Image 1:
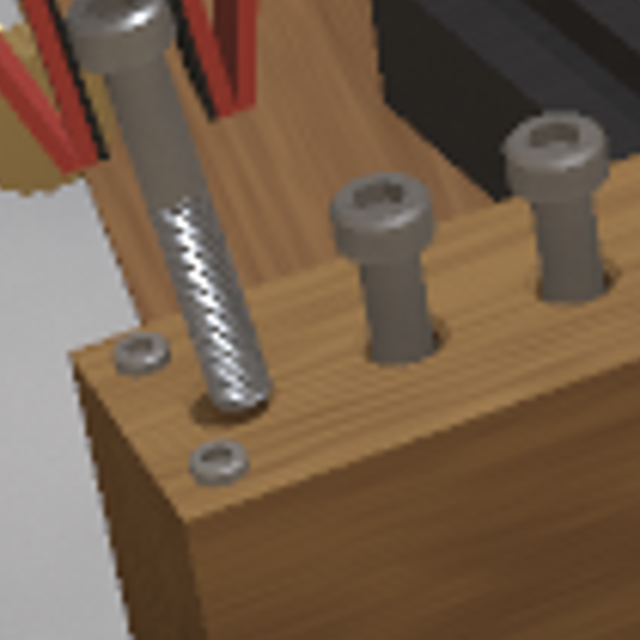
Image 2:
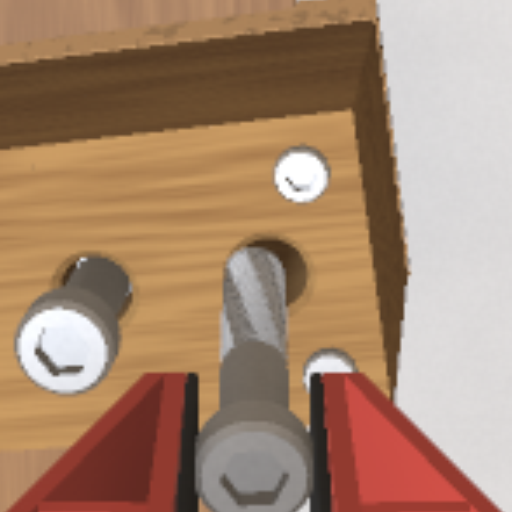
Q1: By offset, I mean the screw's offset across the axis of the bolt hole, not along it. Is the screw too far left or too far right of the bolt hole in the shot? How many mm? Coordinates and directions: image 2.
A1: Left, 1.5 mm

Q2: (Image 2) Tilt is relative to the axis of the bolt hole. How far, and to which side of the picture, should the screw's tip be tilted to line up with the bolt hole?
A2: 7° to the right

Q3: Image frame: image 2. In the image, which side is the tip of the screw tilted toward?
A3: Left

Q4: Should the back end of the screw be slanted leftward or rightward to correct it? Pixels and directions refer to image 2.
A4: It should be slanted leftward.
